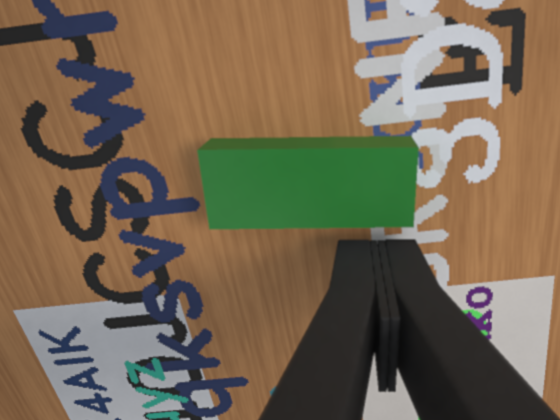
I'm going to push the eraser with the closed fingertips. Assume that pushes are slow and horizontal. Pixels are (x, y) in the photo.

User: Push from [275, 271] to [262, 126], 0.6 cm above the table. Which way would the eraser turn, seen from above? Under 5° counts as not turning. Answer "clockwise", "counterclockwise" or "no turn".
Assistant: clockwise
